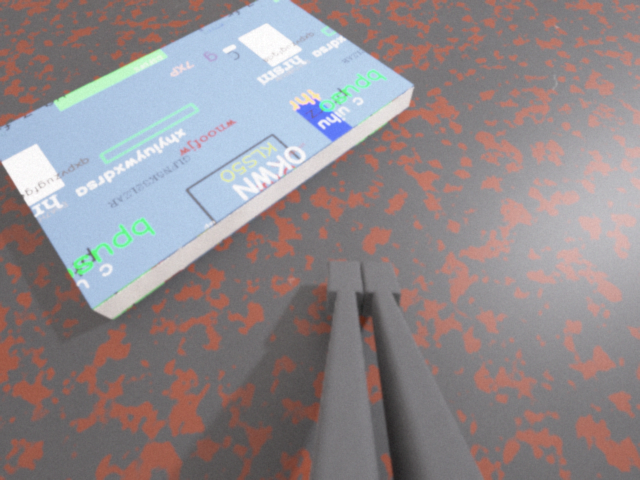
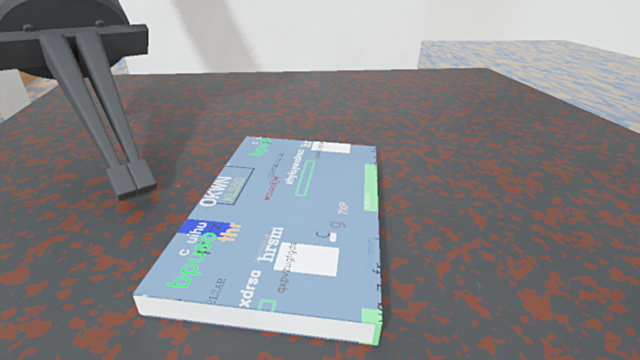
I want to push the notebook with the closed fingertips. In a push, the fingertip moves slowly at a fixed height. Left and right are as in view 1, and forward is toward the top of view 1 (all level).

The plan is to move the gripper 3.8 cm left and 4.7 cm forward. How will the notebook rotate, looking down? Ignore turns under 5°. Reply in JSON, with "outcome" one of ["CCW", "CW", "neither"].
{"outcome": "neither"}

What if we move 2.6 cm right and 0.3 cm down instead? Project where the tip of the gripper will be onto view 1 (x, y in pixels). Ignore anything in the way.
[440, 276]

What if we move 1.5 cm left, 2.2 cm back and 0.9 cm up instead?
[309, 338]

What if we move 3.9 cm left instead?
[230, 273]
